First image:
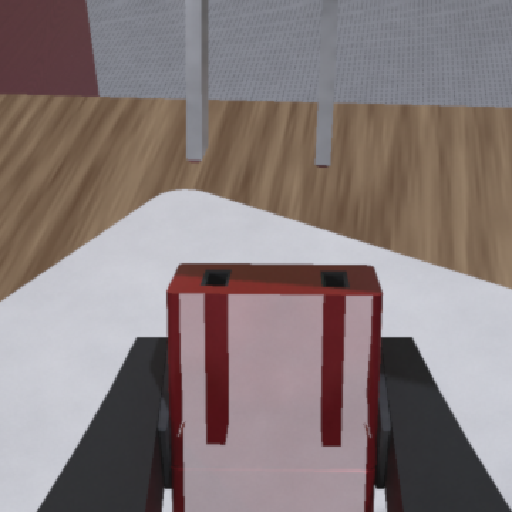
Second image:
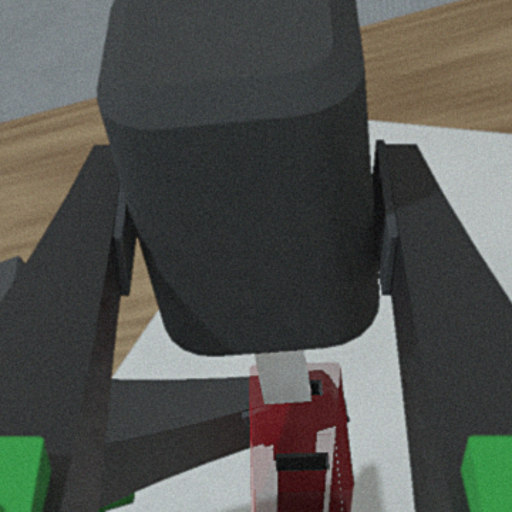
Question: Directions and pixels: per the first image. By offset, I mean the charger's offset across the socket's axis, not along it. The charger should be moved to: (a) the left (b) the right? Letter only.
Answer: b
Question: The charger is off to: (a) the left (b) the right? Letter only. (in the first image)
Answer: a
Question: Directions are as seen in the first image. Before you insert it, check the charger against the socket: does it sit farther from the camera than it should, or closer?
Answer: Closer
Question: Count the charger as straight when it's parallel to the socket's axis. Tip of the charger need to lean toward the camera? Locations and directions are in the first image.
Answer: Yes
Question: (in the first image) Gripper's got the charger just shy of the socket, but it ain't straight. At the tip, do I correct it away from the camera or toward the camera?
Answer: Toward
